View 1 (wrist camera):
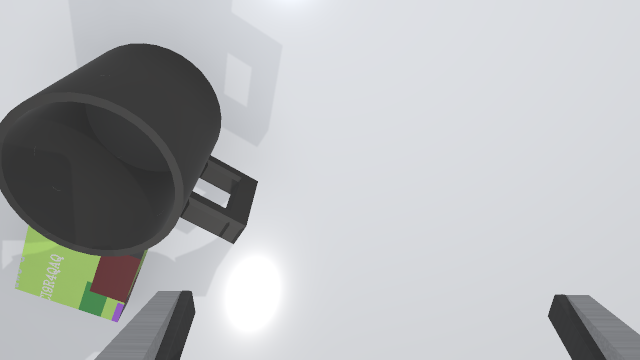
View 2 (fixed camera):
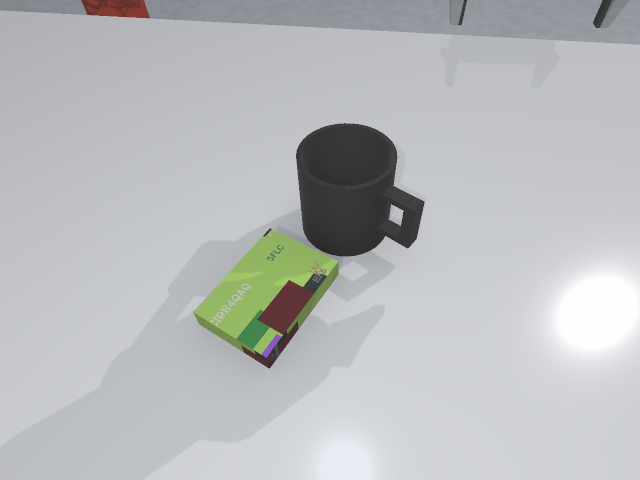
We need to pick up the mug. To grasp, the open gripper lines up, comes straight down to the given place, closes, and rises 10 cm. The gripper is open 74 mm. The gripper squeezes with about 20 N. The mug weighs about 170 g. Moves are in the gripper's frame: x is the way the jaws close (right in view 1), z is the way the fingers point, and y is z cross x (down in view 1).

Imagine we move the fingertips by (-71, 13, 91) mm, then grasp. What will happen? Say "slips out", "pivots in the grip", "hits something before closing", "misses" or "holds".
holds

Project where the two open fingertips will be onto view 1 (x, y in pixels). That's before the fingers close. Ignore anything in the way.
(76, 159) and (264, 160)

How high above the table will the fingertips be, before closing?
70 mm
